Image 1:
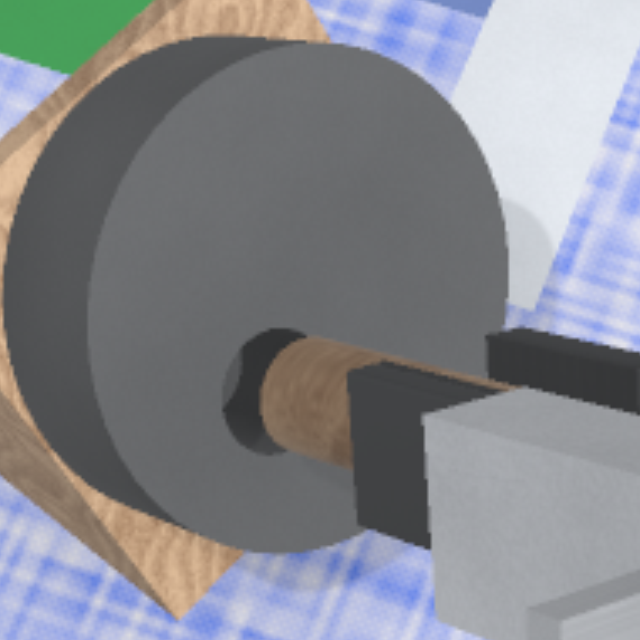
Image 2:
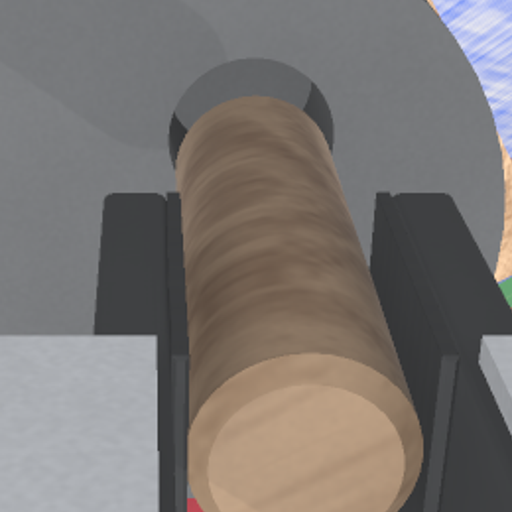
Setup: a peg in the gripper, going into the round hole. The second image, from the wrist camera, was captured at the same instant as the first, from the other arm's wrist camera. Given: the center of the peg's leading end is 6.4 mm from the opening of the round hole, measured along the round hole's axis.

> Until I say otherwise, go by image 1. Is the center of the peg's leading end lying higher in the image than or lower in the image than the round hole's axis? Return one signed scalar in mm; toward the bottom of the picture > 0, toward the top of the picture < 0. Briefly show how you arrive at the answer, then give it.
Leading end at x=302, y=393, round hole at x=276, y=391
Gap along the axis ≈ 6.4 mm
Pushed straight in, it lands at x=277, y=385
Its miss has a component of 5.9 px toward the top of the picture
Scale that way ≈ 6.83 px/mm
Offset = 5.9 / 6.83 = 0.9 mm
=> -0.9
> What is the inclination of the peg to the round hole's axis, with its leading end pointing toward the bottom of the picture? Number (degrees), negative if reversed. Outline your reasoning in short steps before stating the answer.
Leading end at x=302, y=393
10 mm back along its center line: x=344, y=405
If it were straight, that would be at x=344, y=405
The difference has a component of 0.2 px toward the top of the picture
At about 7.11 px/mm, that's 0.2 / 7.11 = 0.0 mm
Its back end leans asin(0.0 / 10) = 0° that way
=> 0
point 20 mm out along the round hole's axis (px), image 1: x=358, y=416
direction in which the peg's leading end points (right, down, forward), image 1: [-0.60, -0.18, 0.78]
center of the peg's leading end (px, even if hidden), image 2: x=252, y=165
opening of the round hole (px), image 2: x=251, y=139
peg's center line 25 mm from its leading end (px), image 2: x=269, y=260
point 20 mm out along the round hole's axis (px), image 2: x=264, y=206
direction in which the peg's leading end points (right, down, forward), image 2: [0.01, -0.47, 0.88]
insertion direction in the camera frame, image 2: [0.00, -0.47, 0.88]
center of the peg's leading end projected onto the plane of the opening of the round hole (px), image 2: x=248, y=146
